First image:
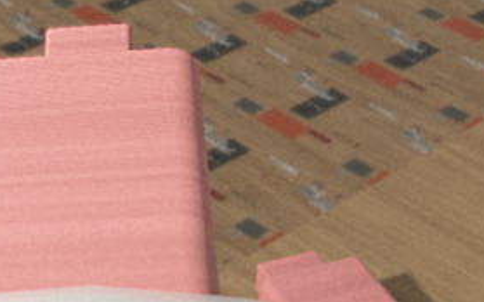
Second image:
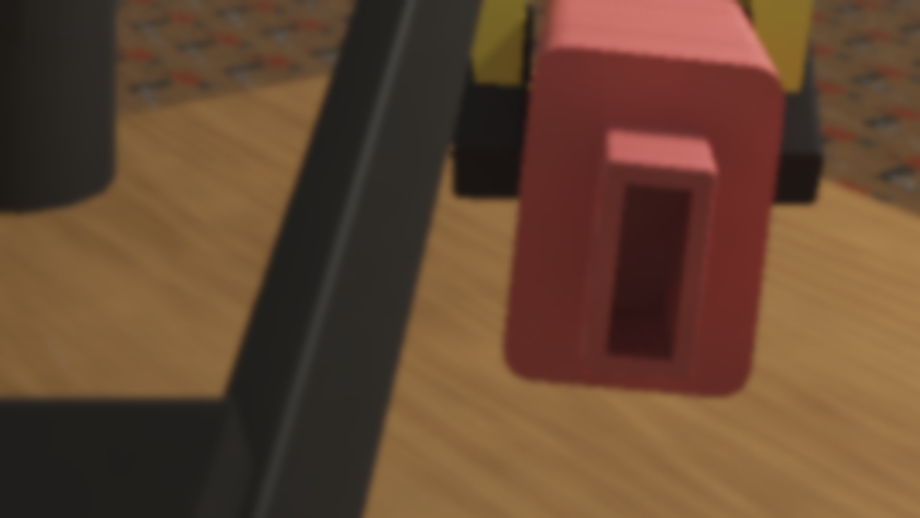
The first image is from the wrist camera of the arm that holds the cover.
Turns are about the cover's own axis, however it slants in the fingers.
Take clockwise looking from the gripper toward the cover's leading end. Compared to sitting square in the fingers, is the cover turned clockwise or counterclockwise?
counterclockwise

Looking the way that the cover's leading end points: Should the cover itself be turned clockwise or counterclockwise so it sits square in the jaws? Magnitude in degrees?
clockwise, 5°

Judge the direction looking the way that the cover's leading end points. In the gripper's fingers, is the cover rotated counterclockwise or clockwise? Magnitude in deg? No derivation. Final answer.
counterclockwise, 5°

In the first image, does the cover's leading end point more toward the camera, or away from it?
away

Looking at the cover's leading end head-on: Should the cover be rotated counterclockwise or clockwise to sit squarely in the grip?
counterclockwise
